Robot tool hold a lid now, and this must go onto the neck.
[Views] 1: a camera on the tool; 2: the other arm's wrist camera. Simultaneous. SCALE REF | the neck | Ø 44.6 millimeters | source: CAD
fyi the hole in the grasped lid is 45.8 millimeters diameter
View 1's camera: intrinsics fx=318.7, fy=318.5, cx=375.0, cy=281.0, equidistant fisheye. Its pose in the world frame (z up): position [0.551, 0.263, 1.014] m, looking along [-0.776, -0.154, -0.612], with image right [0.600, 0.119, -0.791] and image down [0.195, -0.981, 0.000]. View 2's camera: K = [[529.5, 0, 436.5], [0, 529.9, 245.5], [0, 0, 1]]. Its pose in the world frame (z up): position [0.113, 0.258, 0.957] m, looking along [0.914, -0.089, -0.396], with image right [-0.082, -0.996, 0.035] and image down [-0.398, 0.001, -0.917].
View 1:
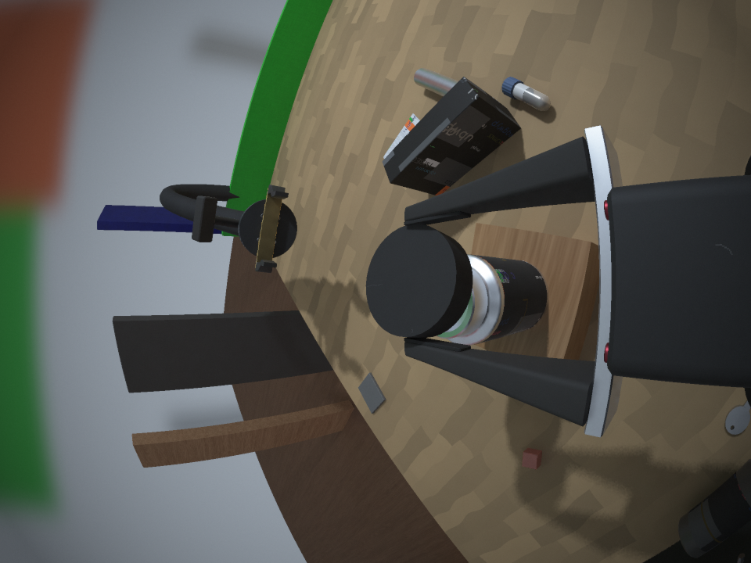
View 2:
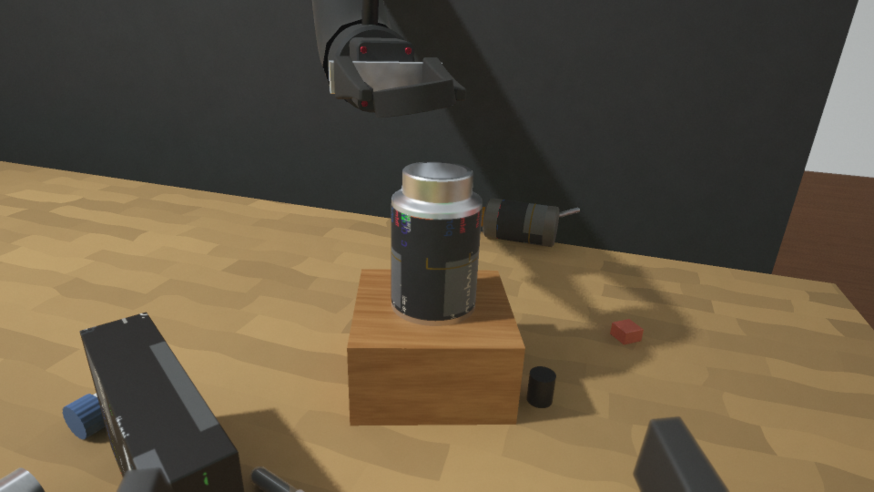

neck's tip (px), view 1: (443, 301)
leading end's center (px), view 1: (425, 284)
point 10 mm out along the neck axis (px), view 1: (431, 302)
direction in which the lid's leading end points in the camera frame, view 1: [0.69, 0.16, 0.70]
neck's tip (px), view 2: (438, 170)
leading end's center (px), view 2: (416, 110)
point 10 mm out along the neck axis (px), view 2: (438, 154)
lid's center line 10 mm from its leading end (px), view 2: (413, 93)
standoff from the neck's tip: 34 mm
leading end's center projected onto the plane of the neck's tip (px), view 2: (415, 163)
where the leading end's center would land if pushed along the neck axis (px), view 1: (467, 283)

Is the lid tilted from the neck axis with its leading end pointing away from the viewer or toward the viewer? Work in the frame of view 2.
toward

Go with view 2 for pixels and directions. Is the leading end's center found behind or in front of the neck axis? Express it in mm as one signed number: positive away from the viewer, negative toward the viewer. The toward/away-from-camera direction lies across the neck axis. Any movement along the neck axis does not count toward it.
+14

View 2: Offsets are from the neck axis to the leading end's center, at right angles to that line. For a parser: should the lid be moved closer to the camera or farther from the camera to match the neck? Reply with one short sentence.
It should be moved closer to the camera.

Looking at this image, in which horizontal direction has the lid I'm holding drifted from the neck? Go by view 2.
To the left.

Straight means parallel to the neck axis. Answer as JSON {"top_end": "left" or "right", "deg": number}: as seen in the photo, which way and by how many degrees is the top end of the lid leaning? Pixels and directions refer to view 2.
{"top_end": "left", "deg": 11}

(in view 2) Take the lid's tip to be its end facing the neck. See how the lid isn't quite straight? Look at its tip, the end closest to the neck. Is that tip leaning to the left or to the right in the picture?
Right
